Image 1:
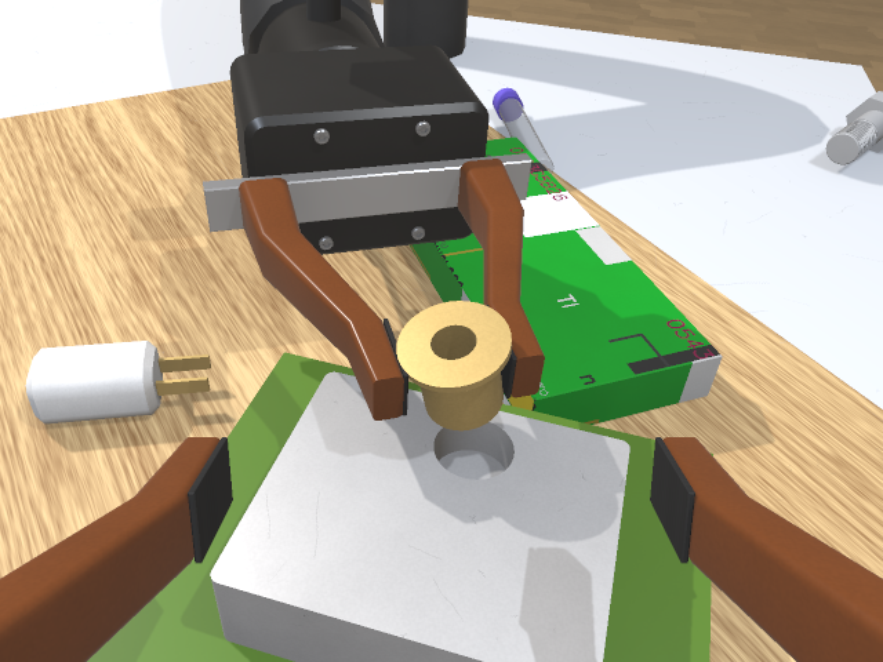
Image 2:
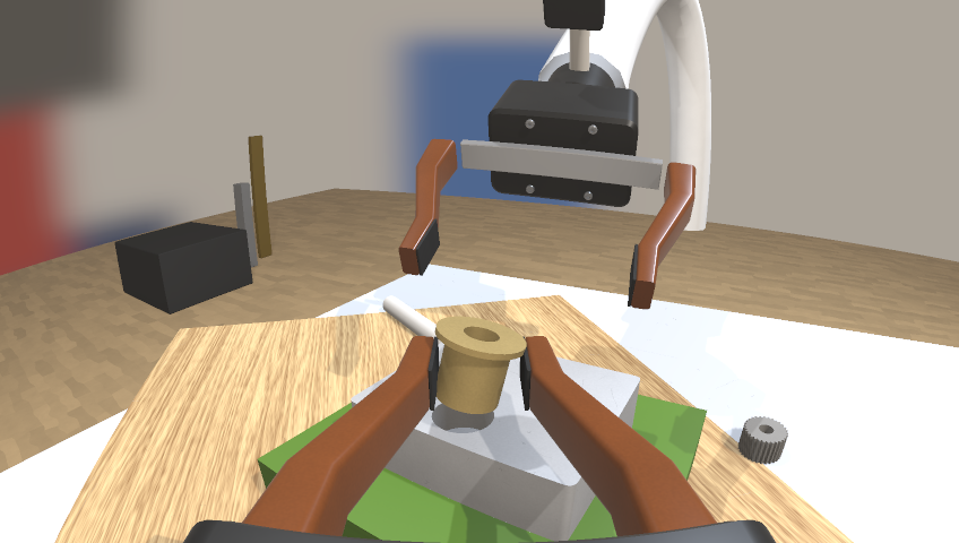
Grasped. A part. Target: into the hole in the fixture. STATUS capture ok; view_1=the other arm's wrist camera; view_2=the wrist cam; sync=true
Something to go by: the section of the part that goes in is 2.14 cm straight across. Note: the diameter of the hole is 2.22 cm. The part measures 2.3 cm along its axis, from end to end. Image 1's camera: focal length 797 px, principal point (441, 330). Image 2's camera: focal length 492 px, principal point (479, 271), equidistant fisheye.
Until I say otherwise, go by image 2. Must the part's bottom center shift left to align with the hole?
Yes
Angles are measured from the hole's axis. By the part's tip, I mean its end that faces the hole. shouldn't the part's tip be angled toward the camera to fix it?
no
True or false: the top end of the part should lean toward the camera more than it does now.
True
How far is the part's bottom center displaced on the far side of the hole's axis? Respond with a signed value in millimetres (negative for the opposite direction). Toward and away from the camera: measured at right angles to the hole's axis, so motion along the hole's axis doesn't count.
-7.4
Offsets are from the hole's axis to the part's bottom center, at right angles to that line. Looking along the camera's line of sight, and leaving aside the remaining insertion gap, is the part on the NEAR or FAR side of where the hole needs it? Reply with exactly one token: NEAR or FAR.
NEAR
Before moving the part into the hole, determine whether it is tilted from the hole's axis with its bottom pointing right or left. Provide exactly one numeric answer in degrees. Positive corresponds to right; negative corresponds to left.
-12.7
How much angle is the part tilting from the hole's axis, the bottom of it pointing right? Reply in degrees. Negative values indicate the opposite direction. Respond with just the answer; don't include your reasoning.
-12.7
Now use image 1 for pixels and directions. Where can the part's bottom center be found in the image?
(463, 398)
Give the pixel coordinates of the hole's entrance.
(474, 447)
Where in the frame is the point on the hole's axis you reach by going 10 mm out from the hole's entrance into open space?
(477, 422)
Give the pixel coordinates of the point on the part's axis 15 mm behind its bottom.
(457, 362)
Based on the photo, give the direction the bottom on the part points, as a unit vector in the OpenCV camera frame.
[0.13, 0.68, 0.73]
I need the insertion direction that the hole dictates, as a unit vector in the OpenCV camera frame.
[-0.06, 0.77, 0.64]
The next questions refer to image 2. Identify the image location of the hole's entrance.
(463, 415)
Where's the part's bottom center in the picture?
(466, 396)
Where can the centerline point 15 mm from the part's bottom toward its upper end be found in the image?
(476, 356)
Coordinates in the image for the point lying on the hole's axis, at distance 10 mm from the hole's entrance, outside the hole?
(462, 391)
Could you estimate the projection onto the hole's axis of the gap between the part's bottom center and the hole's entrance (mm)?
12.3
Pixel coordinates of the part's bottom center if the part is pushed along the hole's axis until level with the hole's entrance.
(466, 427)
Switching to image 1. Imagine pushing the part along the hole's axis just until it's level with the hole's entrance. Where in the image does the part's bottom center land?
(460, 429)
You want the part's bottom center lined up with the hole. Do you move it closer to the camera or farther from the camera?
Closer
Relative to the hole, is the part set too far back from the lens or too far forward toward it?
Too far back from the lens, 6.2 mm.
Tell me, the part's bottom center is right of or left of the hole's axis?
Left
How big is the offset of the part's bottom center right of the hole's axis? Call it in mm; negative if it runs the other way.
-4.3
